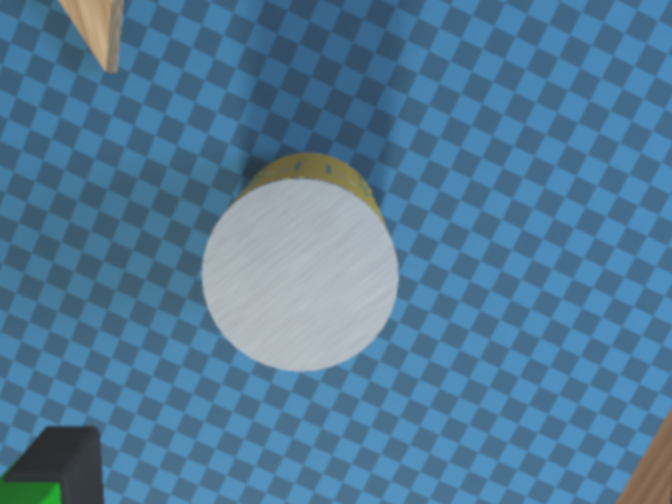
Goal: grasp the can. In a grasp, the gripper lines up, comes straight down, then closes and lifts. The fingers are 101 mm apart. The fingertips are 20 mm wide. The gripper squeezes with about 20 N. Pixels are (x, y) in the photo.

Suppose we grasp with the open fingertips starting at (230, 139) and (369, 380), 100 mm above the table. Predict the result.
It's held firmly, and lifts cleanly.
